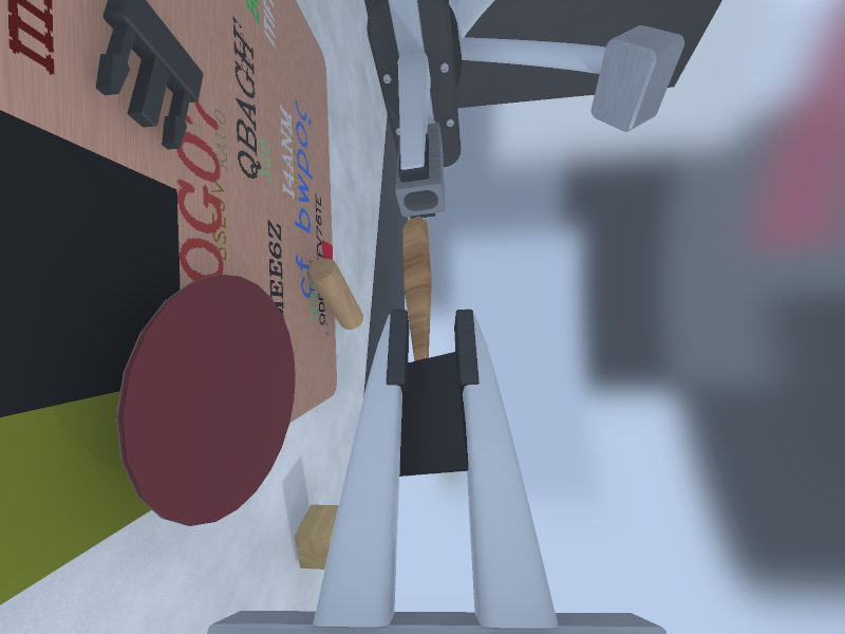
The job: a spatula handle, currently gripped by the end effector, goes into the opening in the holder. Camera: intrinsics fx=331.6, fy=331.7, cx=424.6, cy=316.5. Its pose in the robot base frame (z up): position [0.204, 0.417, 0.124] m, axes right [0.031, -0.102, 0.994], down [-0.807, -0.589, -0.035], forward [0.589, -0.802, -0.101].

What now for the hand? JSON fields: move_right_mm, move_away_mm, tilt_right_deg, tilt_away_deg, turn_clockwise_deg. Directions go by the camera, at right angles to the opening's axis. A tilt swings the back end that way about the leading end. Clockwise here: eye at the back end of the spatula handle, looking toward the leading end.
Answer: {"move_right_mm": 2.8, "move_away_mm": -0.6, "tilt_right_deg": -3, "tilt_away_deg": -4, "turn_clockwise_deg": 18}
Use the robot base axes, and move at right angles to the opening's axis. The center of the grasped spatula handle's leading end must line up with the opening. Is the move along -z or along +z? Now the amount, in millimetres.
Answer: 3 mm +z
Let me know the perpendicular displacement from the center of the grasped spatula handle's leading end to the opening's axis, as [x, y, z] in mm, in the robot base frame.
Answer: [0.0, 0.2, 2.9]
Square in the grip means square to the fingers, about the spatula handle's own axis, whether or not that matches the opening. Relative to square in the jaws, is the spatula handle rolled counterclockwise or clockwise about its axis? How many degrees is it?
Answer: 27 degrees counterclockwise
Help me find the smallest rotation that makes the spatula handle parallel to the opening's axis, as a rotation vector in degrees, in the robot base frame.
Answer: [0, -3, -5]
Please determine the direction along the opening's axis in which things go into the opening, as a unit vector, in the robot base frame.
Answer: [1.00, 0.07, -0.02]
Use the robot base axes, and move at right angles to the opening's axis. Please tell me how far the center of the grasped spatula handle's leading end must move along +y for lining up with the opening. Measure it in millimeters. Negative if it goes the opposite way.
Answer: 0
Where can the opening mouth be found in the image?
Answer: (420, 201)
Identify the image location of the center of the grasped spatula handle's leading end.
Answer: (414, 221)
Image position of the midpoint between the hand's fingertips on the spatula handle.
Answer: (431, 318)
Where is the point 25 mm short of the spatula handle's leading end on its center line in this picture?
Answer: (416, 262)
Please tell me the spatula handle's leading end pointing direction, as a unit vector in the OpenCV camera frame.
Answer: [-0.05, -0.88, 0.47]
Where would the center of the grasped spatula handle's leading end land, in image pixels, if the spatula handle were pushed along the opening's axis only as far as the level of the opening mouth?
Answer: (415, 201)
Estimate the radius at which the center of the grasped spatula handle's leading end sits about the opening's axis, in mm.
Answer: 3
